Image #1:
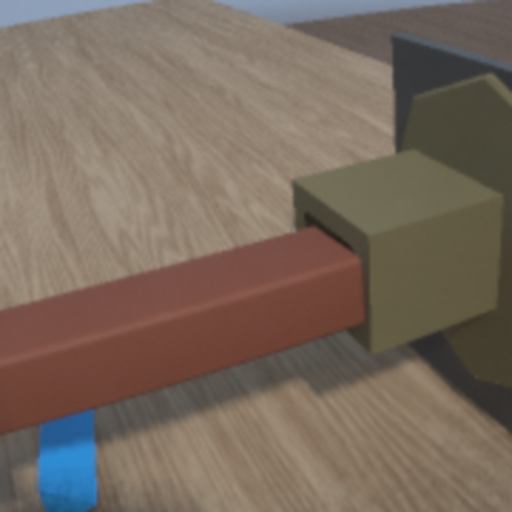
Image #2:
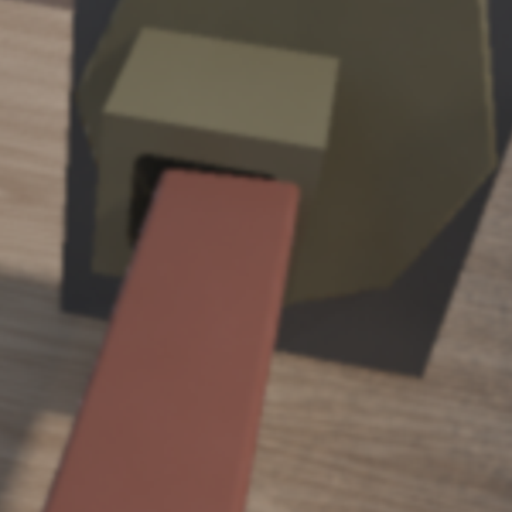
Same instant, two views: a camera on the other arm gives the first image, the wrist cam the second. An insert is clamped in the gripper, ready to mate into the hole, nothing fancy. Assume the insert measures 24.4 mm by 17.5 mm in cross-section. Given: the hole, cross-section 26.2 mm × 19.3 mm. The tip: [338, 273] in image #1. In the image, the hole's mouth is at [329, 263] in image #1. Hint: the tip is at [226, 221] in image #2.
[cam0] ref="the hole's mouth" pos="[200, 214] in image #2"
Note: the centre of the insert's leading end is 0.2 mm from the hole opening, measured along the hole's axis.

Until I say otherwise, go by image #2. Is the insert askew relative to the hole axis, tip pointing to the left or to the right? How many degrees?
0 degrees
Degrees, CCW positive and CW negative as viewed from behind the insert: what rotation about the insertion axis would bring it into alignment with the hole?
-4°
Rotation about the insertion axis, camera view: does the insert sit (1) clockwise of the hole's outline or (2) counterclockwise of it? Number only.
2
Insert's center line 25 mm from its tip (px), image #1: [241, 302]
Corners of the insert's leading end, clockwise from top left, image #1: [313, 226], [361, 258], [365, 322], [319, 285]
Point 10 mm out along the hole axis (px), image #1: [292, 274]
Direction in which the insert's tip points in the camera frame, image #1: [0.90, -0.23, 0.36]
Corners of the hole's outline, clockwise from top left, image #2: [134, 151], [282, 176], [262, 274], [124, 249]
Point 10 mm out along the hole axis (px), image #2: [191, 243]
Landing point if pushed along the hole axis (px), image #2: [226, 220]
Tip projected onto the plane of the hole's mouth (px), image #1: [339, 273]
